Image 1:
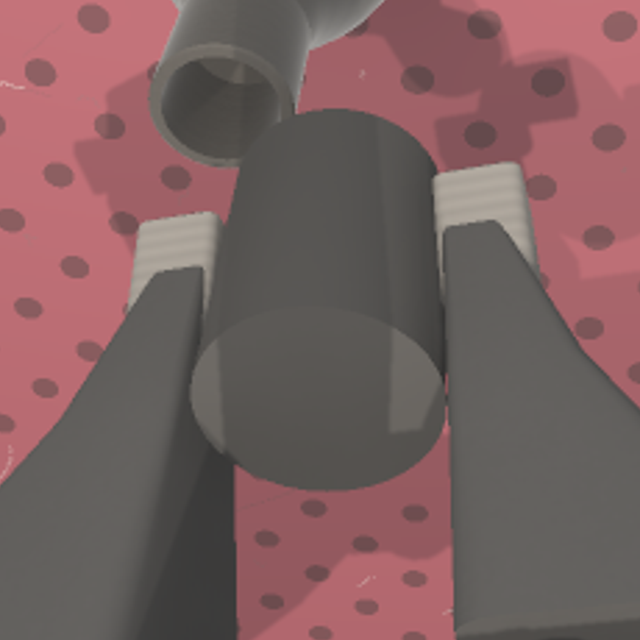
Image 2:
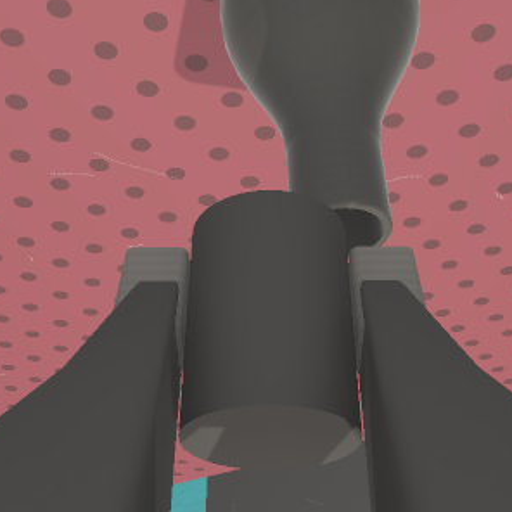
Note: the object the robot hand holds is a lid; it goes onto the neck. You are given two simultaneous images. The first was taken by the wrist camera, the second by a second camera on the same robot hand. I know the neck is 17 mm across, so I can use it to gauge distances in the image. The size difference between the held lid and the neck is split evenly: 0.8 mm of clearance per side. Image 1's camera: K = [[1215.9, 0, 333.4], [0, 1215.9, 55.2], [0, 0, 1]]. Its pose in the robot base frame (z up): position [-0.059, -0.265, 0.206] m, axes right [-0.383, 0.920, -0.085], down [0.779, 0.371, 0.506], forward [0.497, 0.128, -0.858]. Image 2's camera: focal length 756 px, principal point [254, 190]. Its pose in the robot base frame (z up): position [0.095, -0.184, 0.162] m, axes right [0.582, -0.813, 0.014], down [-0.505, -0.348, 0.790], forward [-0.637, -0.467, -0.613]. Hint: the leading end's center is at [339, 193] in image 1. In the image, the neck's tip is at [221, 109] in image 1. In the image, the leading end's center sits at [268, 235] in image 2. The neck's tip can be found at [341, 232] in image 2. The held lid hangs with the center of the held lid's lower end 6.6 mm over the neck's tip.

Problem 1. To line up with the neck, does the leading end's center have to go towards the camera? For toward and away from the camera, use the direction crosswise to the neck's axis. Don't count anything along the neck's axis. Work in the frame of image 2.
No

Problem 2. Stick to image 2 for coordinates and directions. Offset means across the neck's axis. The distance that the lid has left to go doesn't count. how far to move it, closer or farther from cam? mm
farther, 10 mm

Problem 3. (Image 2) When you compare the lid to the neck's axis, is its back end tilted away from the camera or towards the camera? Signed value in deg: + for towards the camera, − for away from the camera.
0

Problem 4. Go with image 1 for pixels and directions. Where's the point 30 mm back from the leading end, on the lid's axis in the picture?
[319, 395]

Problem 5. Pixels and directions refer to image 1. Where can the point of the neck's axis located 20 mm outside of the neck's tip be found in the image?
[188, 218]

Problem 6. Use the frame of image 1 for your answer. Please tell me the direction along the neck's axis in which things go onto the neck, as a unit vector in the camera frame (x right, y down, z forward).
[0.08, -0.51, 0.86]

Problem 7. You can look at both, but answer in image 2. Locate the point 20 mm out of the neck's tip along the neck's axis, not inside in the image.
[353, 343]

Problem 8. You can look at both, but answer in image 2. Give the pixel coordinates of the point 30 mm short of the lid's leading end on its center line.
[270, 432]

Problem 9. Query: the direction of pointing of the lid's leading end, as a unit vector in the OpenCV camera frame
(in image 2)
[0.01, -0.79, 0.62]

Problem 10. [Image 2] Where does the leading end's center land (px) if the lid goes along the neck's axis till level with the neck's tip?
[267, 200]

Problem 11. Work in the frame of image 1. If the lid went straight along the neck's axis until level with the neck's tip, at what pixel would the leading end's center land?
[343, 159]

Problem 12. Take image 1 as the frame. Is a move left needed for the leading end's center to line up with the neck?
Yes

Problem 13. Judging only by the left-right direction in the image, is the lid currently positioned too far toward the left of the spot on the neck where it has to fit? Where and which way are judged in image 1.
No
